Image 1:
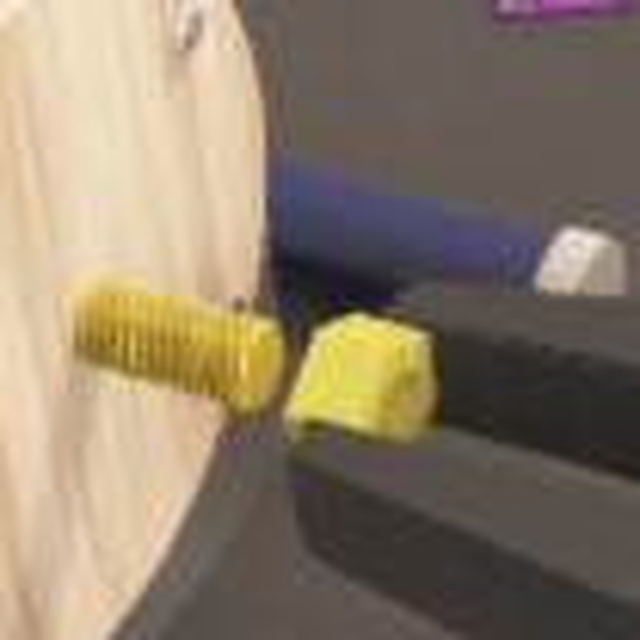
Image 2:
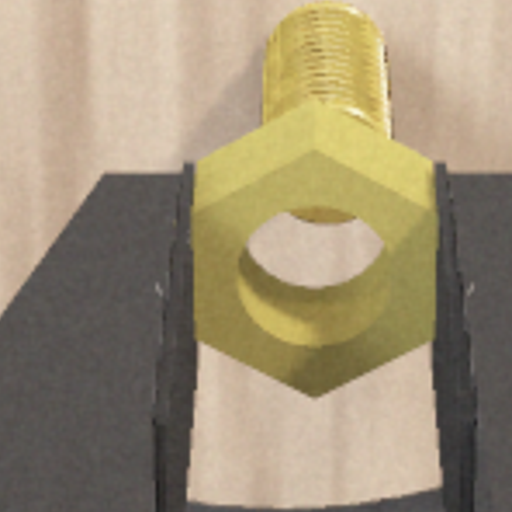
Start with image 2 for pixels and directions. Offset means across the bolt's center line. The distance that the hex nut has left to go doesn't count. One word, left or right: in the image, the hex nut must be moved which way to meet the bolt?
right
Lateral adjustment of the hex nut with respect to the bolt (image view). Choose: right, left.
Right
